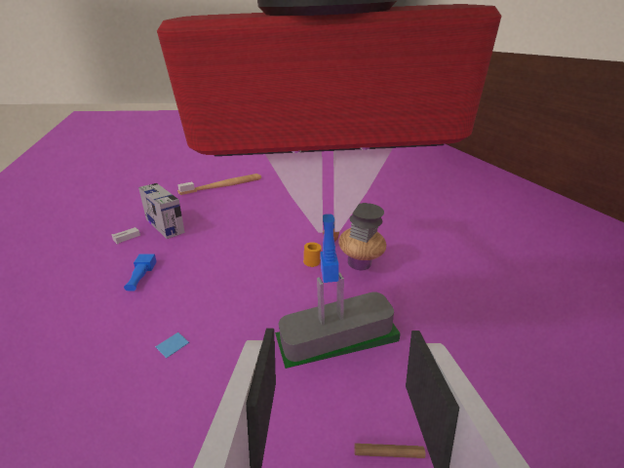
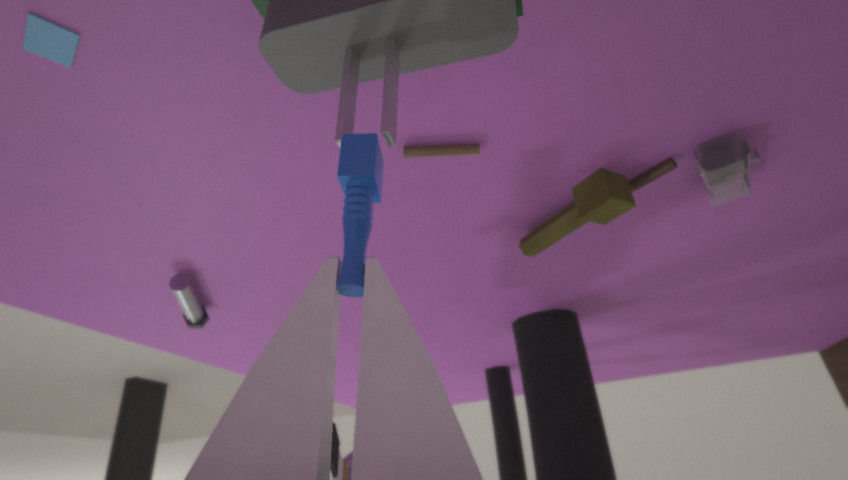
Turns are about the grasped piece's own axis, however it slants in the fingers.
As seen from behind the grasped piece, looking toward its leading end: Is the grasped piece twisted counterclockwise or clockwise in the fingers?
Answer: counterclockwise
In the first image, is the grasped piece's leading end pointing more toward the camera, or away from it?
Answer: away
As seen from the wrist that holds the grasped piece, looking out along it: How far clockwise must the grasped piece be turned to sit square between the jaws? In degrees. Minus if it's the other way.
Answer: 3
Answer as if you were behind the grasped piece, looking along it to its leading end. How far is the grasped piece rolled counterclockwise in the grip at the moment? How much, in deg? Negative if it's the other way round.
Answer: 3
